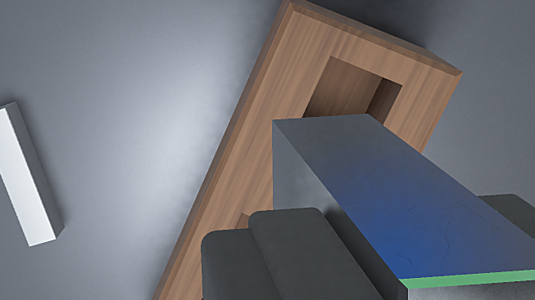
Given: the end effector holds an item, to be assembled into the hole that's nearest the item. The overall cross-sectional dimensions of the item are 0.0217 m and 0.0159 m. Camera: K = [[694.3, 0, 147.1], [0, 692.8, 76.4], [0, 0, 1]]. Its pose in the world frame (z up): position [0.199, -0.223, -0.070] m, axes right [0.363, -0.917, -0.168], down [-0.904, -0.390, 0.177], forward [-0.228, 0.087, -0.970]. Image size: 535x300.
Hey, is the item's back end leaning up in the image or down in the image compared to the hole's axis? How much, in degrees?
down, 2°
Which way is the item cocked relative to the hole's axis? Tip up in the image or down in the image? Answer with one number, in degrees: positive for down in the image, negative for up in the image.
-2
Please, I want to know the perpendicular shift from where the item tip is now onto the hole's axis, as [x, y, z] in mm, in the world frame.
[0.1, -12.6, 0.0]
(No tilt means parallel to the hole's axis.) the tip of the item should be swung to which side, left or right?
right
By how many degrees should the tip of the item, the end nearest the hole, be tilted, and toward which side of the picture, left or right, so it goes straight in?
12° to the right
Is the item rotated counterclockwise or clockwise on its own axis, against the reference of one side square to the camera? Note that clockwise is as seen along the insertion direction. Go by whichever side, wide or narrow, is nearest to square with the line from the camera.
clockwise
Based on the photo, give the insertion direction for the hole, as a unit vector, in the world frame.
[0.00, 0.00, -1.00]
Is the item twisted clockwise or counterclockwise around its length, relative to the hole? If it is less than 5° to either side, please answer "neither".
counterclockwise
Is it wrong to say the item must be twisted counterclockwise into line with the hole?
Yes
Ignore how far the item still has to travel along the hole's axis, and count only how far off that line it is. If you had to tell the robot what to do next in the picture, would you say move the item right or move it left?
I'd say move it right.
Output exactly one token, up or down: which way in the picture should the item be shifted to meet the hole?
down
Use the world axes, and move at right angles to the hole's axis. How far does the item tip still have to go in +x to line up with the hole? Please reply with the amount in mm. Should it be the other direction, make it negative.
+0.1
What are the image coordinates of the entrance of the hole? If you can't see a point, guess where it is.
(345, 114)
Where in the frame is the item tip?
(318, 177)
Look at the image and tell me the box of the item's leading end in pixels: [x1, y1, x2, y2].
[274, 116, 362, 235]
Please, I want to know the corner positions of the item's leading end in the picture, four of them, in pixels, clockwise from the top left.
(274, 122), (362, 116), (360, 230), (276, 235)
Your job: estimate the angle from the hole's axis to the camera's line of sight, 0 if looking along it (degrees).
15°
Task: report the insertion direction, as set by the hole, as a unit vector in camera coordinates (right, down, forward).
[0.17, -0.18, 0.97]
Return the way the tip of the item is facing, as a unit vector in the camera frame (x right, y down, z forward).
[-0.04, -0.22, 0.98]
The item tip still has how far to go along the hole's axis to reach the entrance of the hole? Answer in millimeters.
Unclear when looking along the axis: probably 51 to 71 mm. A look from the side would settle it.
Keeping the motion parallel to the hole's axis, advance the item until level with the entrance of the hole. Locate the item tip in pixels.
(300, 95)
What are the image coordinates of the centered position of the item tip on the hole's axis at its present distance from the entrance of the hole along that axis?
(389, 207)
